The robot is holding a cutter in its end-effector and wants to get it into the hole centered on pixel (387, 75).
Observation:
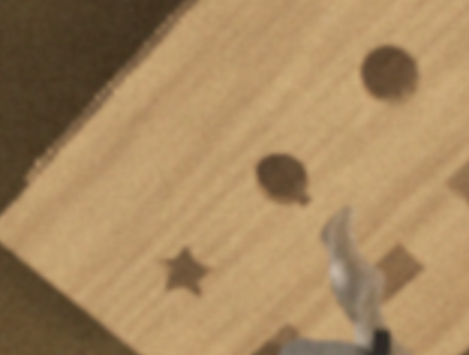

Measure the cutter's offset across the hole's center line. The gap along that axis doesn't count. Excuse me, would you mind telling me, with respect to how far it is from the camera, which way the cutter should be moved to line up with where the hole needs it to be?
Nearer the camera

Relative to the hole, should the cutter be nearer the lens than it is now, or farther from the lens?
Nearer

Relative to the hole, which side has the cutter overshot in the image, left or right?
Left

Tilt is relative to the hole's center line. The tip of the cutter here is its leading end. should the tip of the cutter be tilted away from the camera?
yes

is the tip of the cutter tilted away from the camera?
no

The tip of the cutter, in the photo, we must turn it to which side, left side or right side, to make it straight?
right
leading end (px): x=337, y=224
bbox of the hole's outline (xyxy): [358, 46, 417, 104]
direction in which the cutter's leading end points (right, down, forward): [-0.23, -0.67, 0.71]
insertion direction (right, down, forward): [0.03, -0.59, 0.81]
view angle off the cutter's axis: 34 deg
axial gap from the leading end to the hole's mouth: 22 mm
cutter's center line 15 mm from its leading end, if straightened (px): x=323, y=299
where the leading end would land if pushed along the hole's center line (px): x=354, y=137
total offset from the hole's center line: 8 mm
